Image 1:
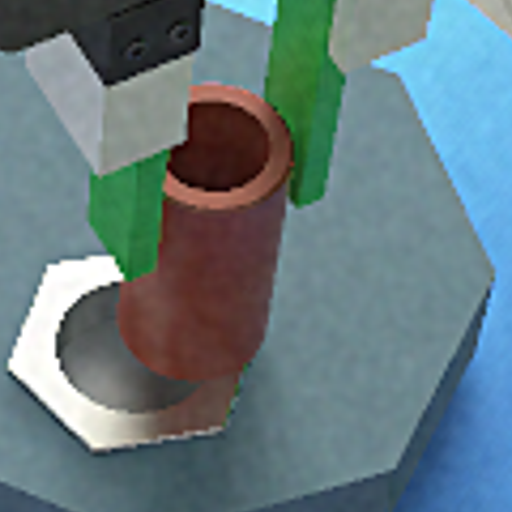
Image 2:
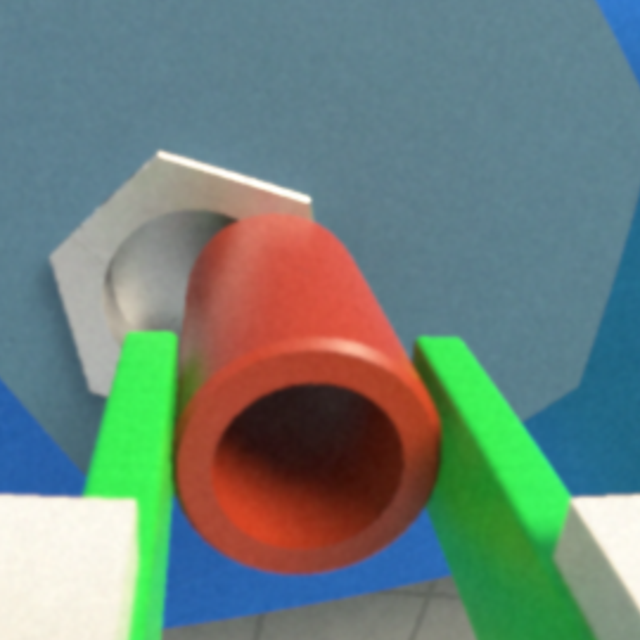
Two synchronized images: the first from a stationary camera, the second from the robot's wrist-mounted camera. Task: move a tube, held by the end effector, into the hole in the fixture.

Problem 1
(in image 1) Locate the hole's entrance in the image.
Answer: [134, 345]
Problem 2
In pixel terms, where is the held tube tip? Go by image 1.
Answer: [192, 317]
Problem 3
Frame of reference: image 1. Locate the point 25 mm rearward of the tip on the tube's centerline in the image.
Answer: [202, 241]
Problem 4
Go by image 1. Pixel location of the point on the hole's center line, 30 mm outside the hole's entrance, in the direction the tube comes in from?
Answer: [143, 253]
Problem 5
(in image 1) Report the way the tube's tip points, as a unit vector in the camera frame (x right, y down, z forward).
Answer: [0.01, 0.44, 0.90]
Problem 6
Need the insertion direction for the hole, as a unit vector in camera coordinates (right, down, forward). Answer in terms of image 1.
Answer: [0.01, 0.44, 0.90]
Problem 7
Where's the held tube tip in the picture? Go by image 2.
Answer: [273, 299]
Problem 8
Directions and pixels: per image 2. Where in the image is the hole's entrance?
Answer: [195, 300]
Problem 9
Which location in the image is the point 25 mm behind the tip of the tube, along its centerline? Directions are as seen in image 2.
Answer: [286, 360]
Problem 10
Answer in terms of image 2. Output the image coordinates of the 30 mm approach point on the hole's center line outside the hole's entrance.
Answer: [190, 376]
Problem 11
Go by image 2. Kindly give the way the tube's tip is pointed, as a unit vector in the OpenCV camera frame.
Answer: [0.03, -0.39, 0.92]
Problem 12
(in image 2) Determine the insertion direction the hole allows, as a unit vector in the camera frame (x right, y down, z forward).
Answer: [0.03, -0.39, 0.92]
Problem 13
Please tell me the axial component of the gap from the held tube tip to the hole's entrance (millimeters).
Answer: 0
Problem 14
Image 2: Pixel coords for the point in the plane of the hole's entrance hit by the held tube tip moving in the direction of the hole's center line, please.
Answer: [273, 299]
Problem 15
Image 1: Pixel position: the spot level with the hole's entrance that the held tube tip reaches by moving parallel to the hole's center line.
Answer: [192, 318]
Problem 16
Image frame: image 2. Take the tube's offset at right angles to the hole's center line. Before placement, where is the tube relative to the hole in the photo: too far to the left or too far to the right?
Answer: It's too far to the right.
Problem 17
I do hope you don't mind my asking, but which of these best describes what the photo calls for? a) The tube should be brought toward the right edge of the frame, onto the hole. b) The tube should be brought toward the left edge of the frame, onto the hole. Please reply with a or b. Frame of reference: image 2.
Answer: b
